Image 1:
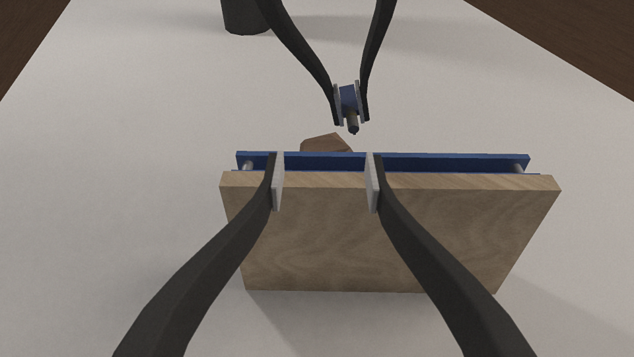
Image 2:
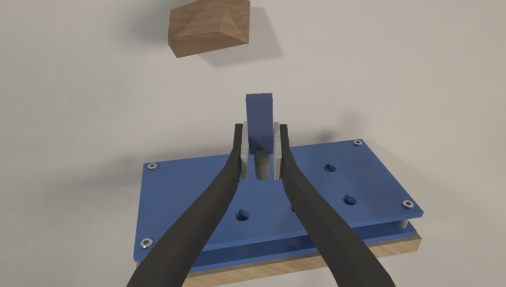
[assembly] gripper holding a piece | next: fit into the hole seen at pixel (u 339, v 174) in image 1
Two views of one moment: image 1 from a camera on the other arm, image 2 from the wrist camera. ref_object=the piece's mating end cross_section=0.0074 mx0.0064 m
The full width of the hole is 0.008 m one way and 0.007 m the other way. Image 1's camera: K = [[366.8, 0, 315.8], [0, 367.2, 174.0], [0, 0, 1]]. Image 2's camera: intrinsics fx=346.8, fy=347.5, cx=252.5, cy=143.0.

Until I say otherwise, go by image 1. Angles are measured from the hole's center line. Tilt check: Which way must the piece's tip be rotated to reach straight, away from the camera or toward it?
The tip must be rotated 5° toward the camera.
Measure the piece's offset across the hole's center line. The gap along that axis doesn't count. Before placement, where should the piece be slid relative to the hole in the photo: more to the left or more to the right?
It should be slid more to the left.
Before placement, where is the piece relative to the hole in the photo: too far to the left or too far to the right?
It's too far to the right.
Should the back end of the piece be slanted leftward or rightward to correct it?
It should be slanted rightward.
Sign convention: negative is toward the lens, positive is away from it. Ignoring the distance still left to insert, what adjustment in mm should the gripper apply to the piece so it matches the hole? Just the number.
6
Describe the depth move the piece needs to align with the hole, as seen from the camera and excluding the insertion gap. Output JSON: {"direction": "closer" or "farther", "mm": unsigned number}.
{"direction": "farther", "mm": 6}
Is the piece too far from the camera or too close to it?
Too close to the camera, by 6 mm.
